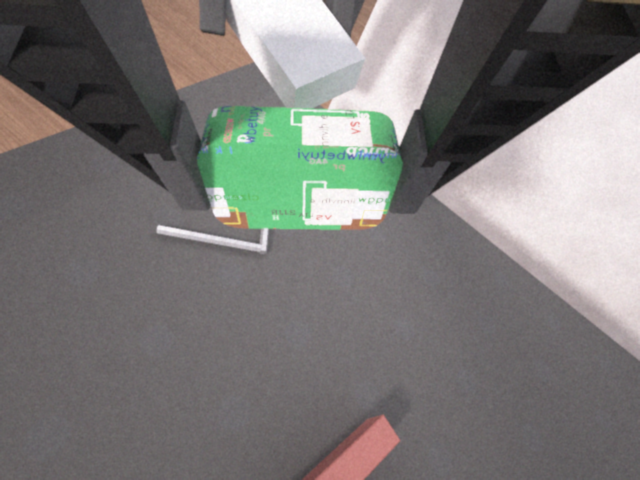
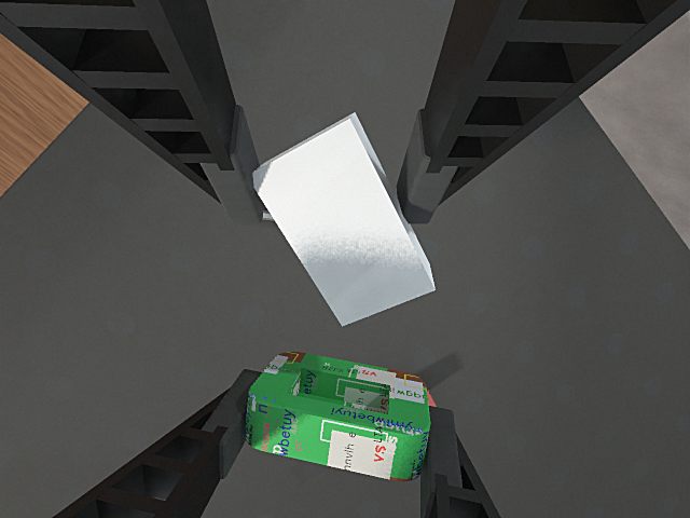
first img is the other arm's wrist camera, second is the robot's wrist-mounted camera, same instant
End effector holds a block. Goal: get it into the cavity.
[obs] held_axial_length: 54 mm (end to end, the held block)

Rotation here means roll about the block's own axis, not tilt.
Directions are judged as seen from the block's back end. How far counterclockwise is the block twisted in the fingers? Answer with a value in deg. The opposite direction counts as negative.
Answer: -9
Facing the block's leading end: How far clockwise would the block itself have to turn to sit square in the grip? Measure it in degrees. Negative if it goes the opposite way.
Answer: 9
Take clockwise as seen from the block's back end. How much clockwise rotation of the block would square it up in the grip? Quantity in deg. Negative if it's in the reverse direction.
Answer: -9
